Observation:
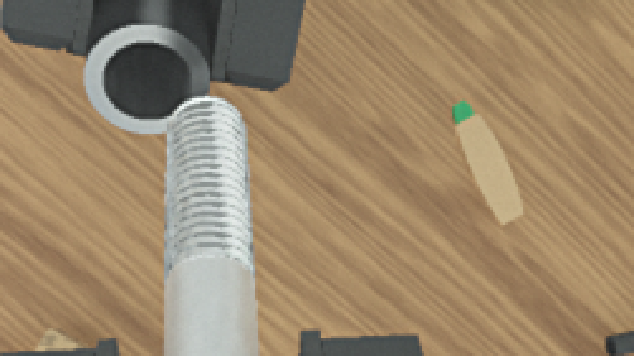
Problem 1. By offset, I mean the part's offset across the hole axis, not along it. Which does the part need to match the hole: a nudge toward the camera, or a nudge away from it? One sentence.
It needs a nudge toward the camera.

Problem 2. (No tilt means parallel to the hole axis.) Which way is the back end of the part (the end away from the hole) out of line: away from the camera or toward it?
Toward it

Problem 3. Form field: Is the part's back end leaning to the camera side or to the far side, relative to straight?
The back end leans 4° to the camera side.

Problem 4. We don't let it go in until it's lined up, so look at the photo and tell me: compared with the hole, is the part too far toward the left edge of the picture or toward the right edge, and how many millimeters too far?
Toward the right edge, 8.6 mm

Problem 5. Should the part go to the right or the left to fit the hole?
It should go to the left.
